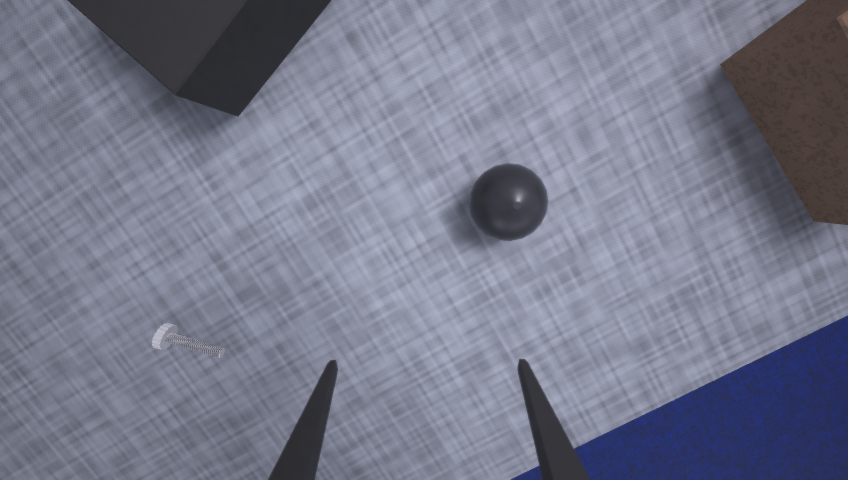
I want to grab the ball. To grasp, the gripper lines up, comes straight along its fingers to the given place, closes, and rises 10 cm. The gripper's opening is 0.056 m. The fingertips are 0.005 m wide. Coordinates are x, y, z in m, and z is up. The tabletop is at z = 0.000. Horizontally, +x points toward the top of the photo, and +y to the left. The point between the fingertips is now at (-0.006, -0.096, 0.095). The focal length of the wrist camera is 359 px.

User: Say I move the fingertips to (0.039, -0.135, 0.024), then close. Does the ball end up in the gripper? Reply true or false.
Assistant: true

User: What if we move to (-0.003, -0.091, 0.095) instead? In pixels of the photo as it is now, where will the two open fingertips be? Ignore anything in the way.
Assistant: (322, 356) and (503, 355)

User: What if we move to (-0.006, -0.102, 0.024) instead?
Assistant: (384, 293) and (495, 292)

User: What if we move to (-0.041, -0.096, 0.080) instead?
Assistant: (350, 430) and (503, 430)
